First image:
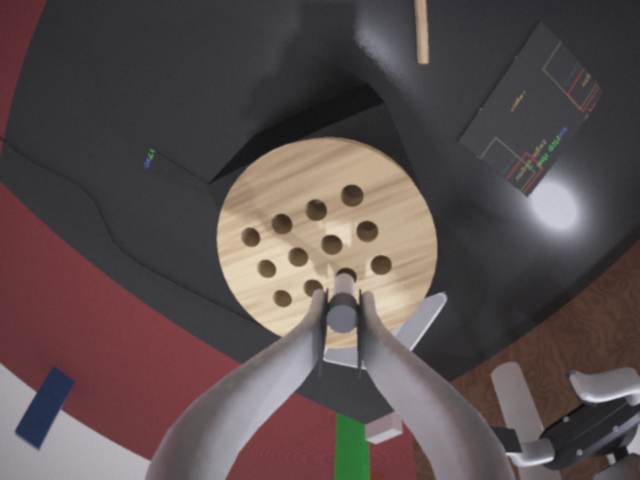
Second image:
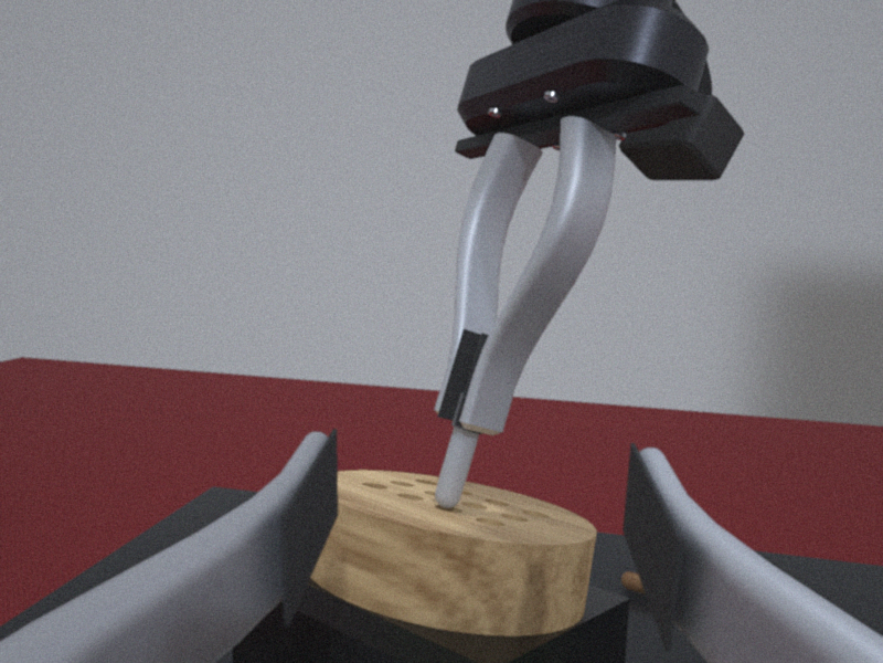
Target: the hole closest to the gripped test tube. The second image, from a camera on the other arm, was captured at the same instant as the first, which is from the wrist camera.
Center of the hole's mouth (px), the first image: (346, 277)
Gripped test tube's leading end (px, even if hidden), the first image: (344, 280)
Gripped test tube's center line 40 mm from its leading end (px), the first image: (342, 318)
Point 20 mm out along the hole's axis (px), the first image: (342, 297)
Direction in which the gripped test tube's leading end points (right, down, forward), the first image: [0.07, -0.23, 0.97]
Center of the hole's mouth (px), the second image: (448, 508)
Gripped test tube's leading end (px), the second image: (444, 507)
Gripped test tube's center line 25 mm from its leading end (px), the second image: (464, 440)
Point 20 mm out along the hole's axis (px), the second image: (457, 453)
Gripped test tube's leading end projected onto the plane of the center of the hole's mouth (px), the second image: (443, 508)
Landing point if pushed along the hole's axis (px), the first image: (344, 279)

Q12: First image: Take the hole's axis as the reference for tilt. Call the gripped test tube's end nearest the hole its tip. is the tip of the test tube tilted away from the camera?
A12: yes

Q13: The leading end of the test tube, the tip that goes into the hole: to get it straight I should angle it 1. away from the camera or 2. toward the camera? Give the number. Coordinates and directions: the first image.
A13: 2

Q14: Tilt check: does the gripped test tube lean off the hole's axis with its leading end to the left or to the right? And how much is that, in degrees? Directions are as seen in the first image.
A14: Left, 3 degrees

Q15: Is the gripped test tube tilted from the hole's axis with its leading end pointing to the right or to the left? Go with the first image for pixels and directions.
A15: Left

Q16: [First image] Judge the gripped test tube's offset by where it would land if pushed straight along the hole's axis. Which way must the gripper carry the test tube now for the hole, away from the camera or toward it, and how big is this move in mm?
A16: Toward the camera, 1.5 mm.

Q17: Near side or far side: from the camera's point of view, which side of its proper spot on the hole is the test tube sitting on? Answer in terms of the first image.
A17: Far side
